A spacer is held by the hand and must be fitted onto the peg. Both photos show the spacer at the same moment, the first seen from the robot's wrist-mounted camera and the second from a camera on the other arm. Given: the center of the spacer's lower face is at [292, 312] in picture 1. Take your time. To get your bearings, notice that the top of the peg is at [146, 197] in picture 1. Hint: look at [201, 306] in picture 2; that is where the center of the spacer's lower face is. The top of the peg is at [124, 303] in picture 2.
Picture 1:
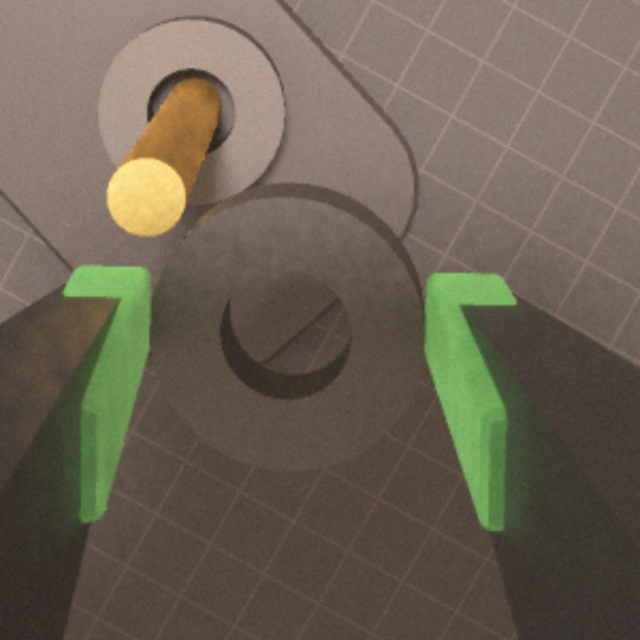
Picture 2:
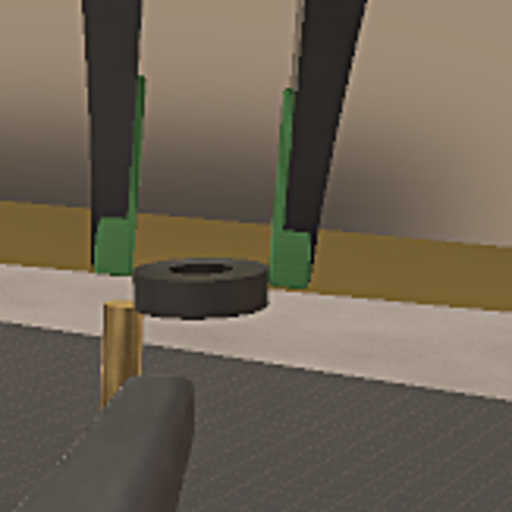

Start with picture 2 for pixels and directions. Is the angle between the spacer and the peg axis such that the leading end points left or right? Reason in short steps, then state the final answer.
Leading end at [201, 306]
10 mm back along its center line: [200, 248]
If it were straight, that would be at [204, 248]
The difference has a component of 4.7 px left
At about 5.96 px/mm, that's 4.7 / 5.96 = 0.8 mm
Its tail end leans asin(0.8 / 10) = 5° that way, so its leading end points right
So: Right
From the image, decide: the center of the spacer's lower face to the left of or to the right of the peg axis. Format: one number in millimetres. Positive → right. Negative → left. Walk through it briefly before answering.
Leading end at [201, 306], peg at [124, 303]
Gap along the axis ≈ 2.0 mm
Pushed straight on, it lands at [201, 318]
Its miss has a component of 77.3 px right
Scale that way ≈ 5.86 px/mm
Offset = 77.3 / 5.86 = 13.2 mm
So: 13.2
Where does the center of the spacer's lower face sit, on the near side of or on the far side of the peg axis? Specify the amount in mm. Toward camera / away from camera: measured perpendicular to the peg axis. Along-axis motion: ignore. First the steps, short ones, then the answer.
Picture 2: leading end at [201, 306], peg at [124, 303]
Picture 1: leading end at [292, 312], peg at [146, 197]
Let g be the gap along the axis, d the offset away from picture 2's camera, and s the offset to the right in picture 2
s ≈ 13.2 mm
In picture 2 it looks 0.1 mm out along the axis: 0.98 g + 0.19 d = 0.1
In picture 1 it looks 2.8 mm out along the axis: 0.23 g - 0.87 d - 0.43 s = 2.8
Solving: g = 1.9 mm, d = -9.2 mm
So: Near side, 9.2 mm
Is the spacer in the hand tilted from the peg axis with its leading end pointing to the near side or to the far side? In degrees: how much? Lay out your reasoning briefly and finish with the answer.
If it were straight, the spacer would be seen about 79° from end-on
It's seen about 79° from end-on
Its tail end leans 79 - 79 = 0°
So: 0 degrees
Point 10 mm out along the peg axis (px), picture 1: [132, 222]
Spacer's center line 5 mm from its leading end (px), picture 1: [287, 329]
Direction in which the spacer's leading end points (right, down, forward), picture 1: [0.11, -0.05, 0.99]
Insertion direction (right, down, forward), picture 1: [0.03, -0.05, 1.00]
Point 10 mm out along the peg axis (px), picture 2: [127, 247]
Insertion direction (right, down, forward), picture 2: [-0.07, 0.98, 0.17]
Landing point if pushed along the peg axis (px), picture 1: [292, 306]
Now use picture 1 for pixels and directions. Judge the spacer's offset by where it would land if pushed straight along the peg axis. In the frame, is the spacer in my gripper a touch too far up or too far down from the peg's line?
down
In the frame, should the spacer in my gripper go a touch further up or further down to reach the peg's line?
up
